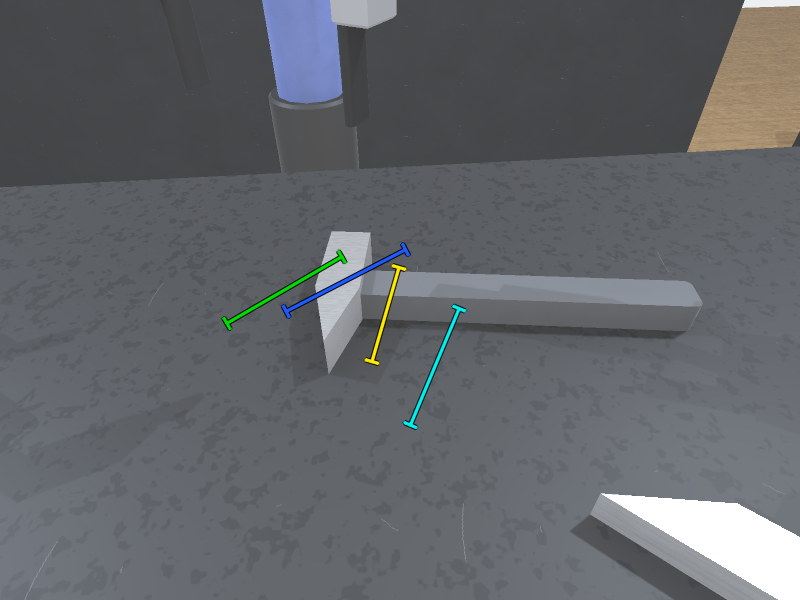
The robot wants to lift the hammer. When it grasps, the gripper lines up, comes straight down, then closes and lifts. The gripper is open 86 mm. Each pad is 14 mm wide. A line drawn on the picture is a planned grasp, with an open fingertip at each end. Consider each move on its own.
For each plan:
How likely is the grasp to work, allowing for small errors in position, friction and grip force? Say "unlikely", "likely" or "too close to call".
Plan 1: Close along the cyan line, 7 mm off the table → unlikely
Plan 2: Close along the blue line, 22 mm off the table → likely
